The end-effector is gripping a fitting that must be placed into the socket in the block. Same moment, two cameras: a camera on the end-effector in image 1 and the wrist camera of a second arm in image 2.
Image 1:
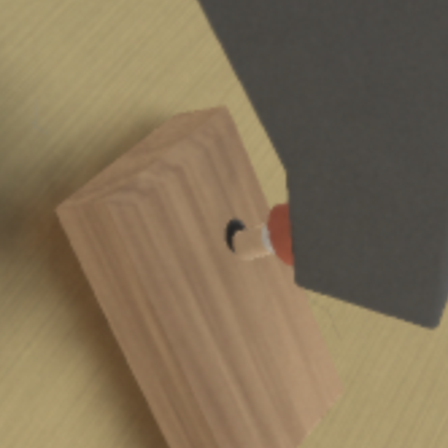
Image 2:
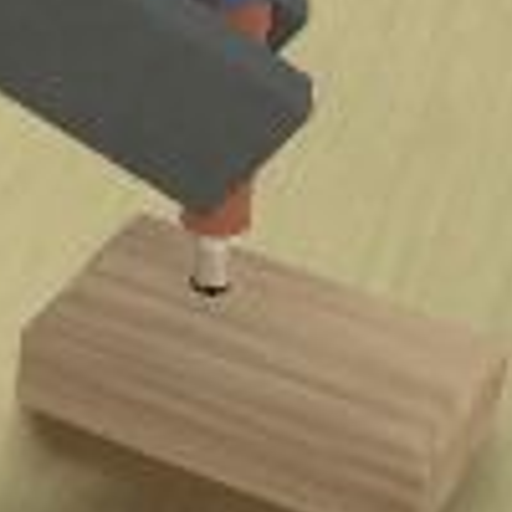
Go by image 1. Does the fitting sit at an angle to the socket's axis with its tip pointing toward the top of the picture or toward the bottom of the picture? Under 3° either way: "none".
Down
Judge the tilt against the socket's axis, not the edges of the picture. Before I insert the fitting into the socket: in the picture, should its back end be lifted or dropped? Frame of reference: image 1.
Dropped
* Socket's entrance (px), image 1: [236, 236]
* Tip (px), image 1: [241, 245]
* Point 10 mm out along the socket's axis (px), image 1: [304, 230]
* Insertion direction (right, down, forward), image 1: [-0.80, 0.04, 0.59]
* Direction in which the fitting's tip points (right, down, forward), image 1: [-0.82, 0.17, 0.55]
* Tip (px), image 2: [211, 280]
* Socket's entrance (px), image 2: [209, 283]
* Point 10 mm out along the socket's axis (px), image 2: [220, 198]
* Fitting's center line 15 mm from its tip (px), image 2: [222, 141]
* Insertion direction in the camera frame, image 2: [-0.12, 0.93, 0.34]
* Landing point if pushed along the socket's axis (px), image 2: [209, 291]
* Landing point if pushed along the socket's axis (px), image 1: [232, 246]
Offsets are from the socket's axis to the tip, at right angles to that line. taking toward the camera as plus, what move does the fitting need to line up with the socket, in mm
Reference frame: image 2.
-1.5 mm
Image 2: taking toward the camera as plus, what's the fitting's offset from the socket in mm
+1.5 mm
